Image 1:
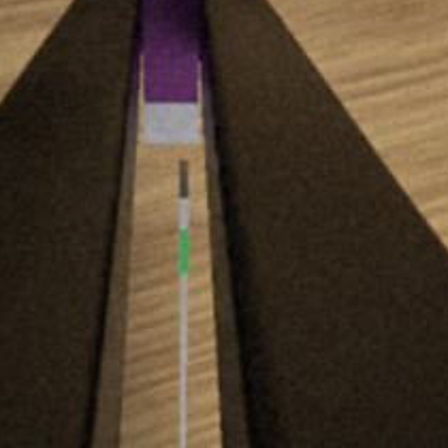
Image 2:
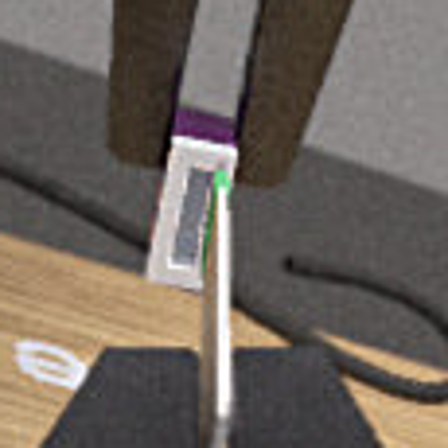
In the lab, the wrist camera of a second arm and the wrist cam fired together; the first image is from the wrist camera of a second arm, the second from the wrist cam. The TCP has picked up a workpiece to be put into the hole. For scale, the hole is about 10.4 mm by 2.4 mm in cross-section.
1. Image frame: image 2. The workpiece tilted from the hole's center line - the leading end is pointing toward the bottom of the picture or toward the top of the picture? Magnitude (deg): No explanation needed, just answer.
up, 4 degrees
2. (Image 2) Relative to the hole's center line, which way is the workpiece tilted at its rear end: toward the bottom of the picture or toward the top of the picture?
down
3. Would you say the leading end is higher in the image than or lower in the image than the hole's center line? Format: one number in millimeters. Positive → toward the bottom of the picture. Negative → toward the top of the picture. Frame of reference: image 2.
-3
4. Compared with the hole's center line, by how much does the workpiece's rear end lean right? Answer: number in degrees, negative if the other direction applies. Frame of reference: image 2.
-1
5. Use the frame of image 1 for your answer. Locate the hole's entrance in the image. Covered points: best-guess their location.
(170, 118)
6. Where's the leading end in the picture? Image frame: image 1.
(183, 178)
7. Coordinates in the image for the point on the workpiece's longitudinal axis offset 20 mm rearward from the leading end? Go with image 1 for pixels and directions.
(183, 322)
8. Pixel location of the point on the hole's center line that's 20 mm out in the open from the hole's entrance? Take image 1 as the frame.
(170, 265)
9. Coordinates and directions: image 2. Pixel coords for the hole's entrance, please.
(191, 218)
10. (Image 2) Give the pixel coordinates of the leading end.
(214, 204)
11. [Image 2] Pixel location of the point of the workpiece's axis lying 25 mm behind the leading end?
(213, 291)
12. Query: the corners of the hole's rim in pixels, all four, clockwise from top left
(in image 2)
(189, 168), (212, 173), (192, 268), (170, 264)
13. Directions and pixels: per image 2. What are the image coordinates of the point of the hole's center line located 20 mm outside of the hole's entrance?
(190, 270)
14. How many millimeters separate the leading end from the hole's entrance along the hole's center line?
6 mm
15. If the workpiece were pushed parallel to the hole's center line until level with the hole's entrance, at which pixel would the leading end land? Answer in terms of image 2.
(213, 190)
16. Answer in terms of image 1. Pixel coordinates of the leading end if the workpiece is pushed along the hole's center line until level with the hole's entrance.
(183, 129)
